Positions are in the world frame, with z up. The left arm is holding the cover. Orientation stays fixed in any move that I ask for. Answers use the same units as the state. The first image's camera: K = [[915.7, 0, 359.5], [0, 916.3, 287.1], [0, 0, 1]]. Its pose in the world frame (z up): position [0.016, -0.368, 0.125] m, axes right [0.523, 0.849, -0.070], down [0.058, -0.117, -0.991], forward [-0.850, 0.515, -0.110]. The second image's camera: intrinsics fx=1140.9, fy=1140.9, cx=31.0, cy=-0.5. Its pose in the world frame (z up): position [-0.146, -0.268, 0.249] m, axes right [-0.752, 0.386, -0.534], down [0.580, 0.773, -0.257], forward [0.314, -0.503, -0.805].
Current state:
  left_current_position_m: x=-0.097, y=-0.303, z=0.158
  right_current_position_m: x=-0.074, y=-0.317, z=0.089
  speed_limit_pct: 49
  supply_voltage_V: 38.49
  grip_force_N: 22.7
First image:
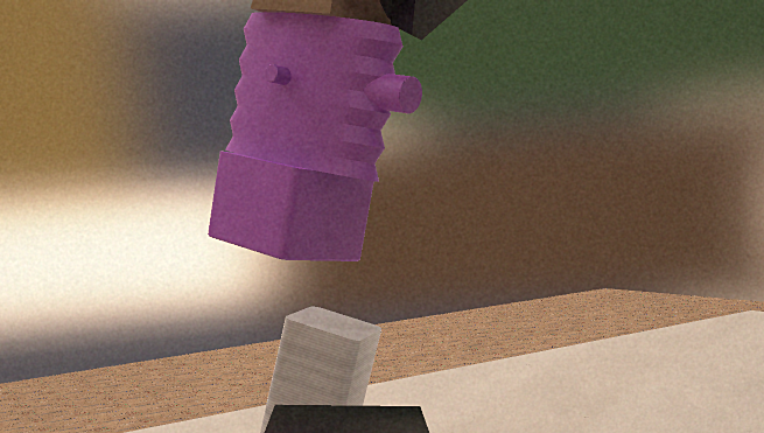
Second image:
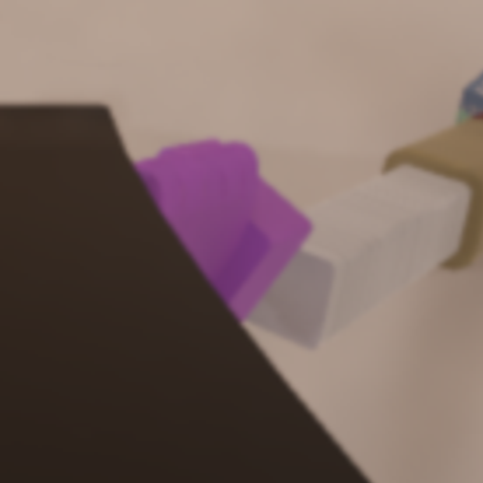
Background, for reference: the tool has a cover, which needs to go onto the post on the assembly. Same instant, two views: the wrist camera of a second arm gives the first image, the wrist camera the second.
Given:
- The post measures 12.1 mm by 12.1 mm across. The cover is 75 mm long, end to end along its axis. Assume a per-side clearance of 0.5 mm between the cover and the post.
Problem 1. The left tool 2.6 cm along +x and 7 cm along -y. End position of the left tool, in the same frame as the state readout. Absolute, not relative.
x=-0.071, y=-0.373, z=0.158
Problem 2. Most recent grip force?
22.7 N
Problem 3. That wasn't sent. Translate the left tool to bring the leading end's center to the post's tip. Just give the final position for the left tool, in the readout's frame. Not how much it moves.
x=-0.096, y=-0.296, z=0.146
